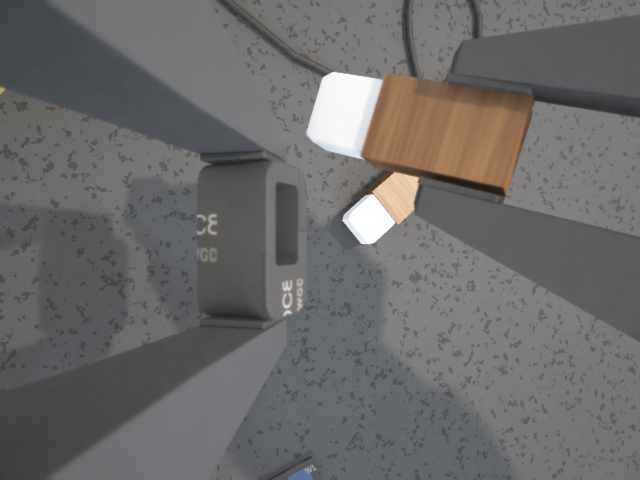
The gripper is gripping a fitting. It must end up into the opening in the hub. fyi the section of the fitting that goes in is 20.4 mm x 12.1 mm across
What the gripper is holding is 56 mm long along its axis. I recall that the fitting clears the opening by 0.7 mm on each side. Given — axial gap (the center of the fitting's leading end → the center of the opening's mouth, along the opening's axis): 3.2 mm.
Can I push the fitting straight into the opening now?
No. Tilt the fitting's rear end 16 degrees toward the top of the picture and 6 degrees away from the viewer, pivoting on its tip. Roll it 4 degrees anticlockwise, as seen from its rear end. Move the fitting 30.7 mm toward the bottom of the picture and 22.4 mm toward the viewer. Then slide it straight in.
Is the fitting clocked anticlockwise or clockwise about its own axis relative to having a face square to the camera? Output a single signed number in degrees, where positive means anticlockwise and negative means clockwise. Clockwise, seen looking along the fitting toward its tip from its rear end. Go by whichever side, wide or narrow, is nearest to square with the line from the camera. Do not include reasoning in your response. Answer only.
-14
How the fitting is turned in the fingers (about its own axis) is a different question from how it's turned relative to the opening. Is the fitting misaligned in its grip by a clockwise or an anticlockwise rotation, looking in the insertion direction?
Clockwise
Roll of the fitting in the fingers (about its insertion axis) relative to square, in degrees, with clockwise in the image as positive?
9°
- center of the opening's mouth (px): x=287, y=224
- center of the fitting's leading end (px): x=321, y=111
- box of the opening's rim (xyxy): [275, 180, 297, 266]
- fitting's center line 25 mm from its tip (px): x=400, y=126
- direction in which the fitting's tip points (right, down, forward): [-0.87, -0.29, 0.41]
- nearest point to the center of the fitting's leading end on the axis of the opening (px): x=298, y=224
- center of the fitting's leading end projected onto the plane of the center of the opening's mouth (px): x=311, y=112
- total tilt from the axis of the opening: 17 degrees
